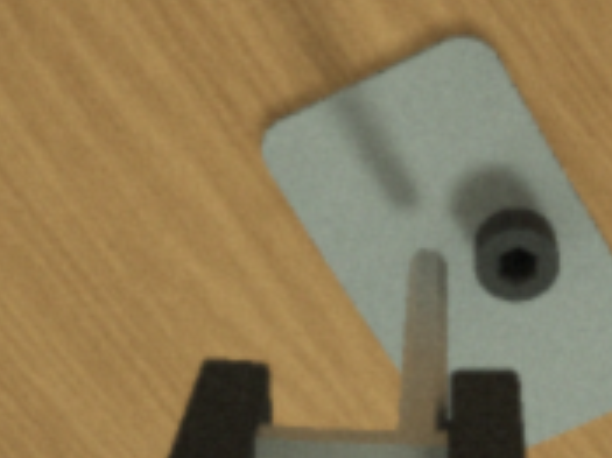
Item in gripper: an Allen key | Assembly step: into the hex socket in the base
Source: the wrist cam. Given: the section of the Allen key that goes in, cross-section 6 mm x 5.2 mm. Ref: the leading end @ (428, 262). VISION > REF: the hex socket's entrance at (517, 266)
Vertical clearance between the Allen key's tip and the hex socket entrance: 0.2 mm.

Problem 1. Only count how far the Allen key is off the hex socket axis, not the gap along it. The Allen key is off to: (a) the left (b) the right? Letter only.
a
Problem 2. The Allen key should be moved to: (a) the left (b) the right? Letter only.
b
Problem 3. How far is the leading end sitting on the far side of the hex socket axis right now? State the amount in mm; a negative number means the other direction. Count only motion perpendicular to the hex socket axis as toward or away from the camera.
-0.9
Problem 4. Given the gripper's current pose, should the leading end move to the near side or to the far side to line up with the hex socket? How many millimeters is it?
0.9 mm to the far side
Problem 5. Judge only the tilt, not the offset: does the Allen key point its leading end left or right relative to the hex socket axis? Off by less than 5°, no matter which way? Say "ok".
ok
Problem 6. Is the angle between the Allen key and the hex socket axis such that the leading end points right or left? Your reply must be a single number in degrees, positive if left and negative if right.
1
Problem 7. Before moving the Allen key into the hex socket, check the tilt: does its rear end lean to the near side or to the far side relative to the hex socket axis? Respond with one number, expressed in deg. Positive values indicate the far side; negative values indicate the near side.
-1
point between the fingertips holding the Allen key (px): (360, 401)
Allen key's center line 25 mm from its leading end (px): (425, 340)
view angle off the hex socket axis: 28°
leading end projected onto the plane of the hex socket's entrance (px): (428, 262)
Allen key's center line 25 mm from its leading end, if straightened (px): (422, 343)
